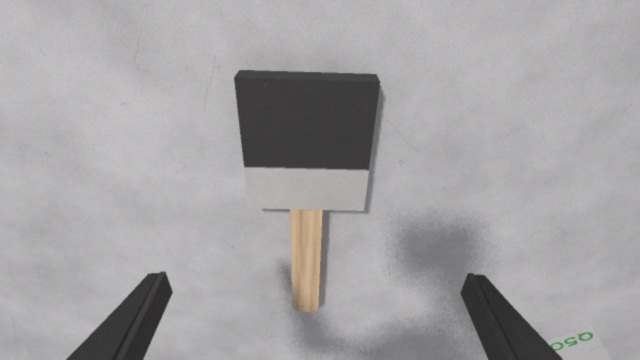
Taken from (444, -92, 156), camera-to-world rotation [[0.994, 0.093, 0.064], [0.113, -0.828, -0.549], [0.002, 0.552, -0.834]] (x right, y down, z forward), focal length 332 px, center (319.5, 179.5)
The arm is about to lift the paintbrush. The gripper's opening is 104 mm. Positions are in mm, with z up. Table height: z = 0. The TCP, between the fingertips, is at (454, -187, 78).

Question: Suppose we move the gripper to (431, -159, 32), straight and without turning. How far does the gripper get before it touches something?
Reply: All the way

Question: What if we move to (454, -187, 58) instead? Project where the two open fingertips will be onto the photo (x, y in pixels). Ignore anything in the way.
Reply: (188, 241) and (445, 243)

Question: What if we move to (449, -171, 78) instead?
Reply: (146, 248) and (463, 250)

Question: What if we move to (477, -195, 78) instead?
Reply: (235, 301) and (513, 302)

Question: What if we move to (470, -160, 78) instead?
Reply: (210, 228) and (542, 230)
